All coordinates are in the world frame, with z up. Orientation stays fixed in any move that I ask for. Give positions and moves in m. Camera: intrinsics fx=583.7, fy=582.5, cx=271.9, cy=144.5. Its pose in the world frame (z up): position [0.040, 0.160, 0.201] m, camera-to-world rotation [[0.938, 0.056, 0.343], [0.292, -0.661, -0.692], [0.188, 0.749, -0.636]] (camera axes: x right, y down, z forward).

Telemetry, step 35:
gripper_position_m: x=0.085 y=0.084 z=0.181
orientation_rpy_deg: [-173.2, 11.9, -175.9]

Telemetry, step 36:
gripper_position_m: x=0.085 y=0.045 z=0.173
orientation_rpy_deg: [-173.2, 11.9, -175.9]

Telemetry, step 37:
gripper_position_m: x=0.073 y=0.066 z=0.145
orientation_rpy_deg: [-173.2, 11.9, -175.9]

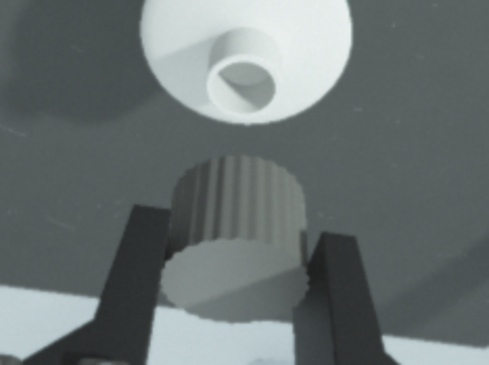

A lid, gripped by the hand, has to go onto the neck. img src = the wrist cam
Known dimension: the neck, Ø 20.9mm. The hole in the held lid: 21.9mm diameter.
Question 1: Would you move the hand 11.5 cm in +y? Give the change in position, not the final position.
x=0.000 y=0.115 z=0.000

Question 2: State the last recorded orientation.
[-173.2, 11.9, -175.9]

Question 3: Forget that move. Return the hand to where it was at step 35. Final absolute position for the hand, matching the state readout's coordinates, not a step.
x=0.085 y=0.084 z=0.181

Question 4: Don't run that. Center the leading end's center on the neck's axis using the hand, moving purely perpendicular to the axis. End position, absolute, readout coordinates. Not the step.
x=0.073 y=0.065 z=0.145
